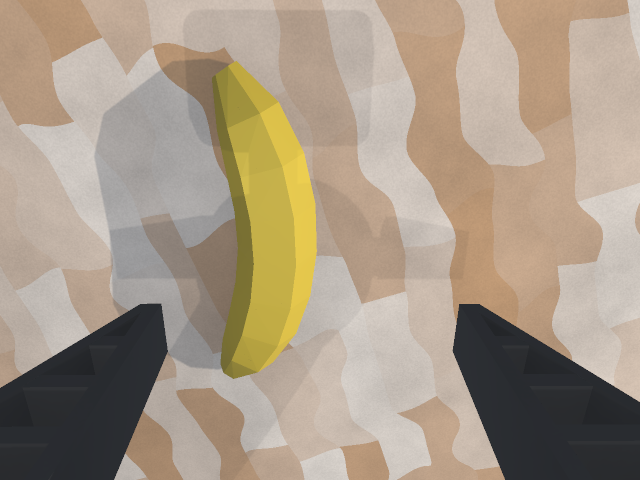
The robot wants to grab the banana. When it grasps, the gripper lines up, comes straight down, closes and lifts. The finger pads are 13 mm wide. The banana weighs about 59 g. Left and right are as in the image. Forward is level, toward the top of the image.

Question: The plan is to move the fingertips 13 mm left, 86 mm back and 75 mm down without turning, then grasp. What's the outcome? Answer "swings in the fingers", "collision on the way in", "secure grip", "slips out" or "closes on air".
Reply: closes on air

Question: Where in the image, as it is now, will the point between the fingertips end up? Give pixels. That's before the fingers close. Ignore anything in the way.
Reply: (282, 398)

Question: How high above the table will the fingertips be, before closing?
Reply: 17 mm
